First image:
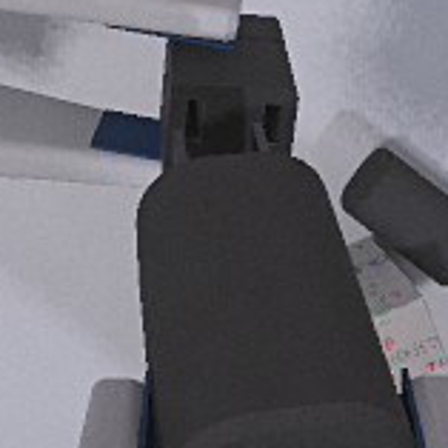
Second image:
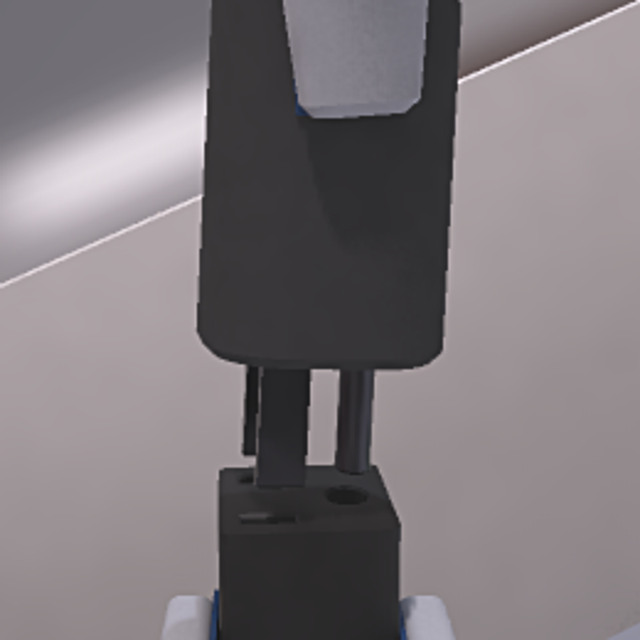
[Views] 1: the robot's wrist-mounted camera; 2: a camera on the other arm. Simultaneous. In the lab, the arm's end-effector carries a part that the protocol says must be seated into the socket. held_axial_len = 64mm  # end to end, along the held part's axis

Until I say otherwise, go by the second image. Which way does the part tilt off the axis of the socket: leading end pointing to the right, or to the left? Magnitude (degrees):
left, 3°

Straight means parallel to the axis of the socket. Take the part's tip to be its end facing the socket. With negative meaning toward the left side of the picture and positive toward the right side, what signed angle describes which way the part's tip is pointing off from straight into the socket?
-3°

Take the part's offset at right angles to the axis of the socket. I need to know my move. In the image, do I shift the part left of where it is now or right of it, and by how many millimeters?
Left of it, 1 mm

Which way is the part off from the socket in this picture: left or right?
right

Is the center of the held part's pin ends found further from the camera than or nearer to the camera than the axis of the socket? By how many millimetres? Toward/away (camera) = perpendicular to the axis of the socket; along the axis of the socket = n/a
nearer, 2 mm

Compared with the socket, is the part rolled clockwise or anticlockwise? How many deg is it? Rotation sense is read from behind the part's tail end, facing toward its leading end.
anticlockwise, 6°

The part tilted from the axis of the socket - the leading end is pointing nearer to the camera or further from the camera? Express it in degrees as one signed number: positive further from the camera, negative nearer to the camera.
-5

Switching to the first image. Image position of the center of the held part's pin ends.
(217, 167)

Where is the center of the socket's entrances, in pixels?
(229, 149)

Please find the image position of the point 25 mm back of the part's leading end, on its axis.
(240, 276)

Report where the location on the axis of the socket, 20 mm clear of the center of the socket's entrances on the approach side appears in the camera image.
(238, 222)

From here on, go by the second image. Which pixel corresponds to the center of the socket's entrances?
(303, 496)

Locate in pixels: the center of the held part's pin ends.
(309, 470)

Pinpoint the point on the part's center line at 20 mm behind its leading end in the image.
(316, 322)

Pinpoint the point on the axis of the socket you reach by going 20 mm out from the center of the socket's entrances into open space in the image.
(303, 354)

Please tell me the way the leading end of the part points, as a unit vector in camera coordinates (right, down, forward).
[-0.05, 1.00, 0.03]

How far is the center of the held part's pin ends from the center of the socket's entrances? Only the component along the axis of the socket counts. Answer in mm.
5 mm

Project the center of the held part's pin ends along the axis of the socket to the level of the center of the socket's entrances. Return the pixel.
(309, 503)

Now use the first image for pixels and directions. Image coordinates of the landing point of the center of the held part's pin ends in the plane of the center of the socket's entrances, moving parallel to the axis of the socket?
(215, 152)

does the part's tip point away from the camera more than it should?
no

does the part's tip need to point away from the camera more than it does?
yes
